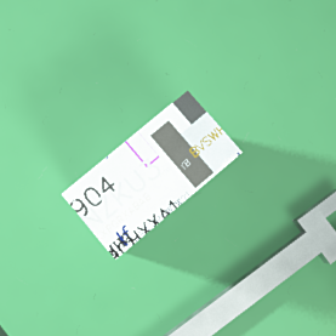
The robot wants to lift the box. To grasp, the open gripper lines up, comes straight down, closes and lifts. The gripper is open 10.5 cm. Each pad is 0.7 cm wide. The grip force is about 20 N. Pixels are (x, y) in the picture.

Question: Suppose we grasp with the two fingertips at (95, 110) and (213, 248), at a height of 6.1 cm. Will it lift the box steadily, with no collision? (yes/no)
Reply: yes
